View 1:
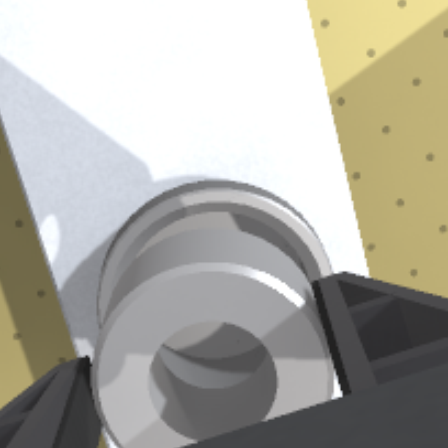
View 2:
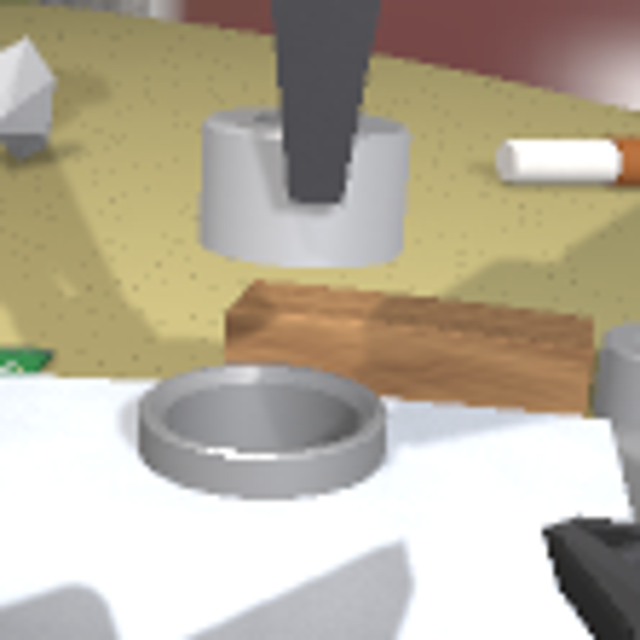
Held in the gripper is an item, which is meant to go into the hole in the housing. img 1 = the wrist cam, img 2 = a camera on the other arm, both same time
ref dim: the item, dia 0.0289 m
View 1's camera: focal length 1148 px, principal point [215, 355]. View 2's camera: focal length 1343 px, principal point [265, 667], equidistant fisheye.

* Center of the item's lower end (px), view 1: [213, 334]
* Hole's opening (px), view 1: [217, 309]
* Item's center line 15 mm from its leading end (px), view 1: [212, 374]
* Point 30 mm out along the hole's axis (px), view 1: [227, 380]
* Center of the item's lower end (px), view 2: [300, 243]
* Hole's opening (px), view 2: [263, 405]
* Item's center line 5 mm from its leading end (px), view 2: [302, 209]
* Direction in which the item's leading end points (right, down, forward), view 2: [-0.05, 0.86, 0.51]
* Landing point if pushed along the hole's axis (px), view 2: [294, 406]
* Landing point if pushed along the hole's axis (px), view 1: [207, 281]

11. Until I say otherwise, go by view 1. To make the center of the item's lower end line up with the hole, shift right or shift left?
Right

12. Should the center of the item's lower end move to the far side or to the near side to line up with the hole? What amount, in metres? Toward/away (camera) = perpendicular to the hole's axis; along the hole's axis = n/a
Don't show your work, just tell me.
Far side, 0.005 m

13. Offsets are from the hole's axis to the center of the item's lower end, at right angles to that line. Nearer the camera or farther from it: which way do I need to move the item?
Farther from it.

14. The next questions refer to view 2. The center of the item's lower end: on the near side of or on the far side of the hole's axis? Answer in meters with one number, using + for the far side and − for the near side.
0.000
